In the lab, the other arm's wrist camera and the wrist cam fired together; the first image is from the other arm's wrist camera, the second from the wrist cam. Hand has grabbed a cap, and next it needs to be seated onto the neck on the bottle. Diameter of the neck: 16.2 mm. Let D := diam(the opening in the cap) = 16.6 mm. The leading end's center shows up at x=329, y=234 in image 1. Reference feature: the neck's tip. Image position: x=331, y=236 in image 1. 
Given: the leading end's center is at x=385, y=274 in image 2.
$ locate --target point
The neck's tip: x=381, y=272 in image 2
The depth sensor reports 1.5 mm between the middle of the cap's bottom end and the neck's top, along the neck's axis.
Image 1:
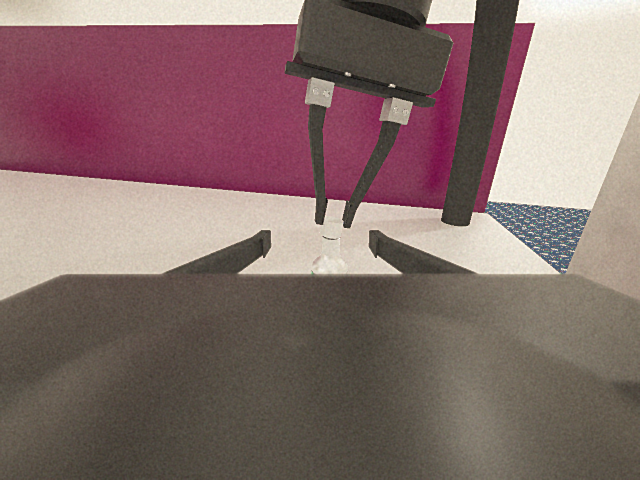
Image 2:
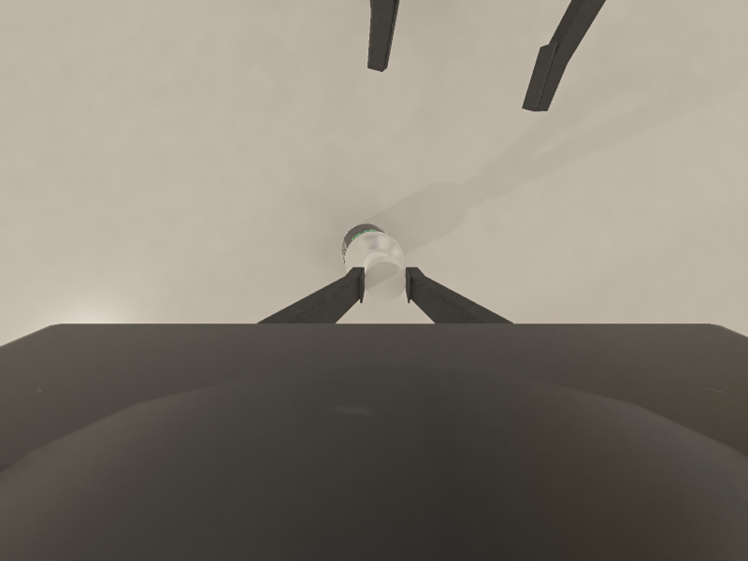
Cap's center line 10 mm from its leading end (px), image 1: x=332, y=224
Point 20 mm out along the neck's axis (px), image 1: x=332, y=215
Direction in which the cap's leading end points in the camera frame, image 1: [-0.19, 0.92, 0.34]
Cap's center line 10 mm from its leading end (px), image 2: x=385, y=279
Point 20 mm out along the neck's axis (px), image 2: x=387, y=282
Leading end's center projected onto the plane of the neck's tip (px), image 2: x=384, y=273
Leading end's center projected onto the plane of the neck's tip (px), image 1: x=329, y=236

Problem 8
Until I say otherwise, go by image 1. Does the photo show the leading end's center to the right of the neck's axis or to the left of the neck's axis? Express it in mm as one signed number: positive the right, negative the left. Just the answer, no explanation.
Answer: -1.6

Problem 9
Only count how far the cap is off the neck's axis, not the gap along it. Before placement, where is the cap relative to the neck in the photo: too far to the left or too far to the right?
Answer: It's too far to the left.
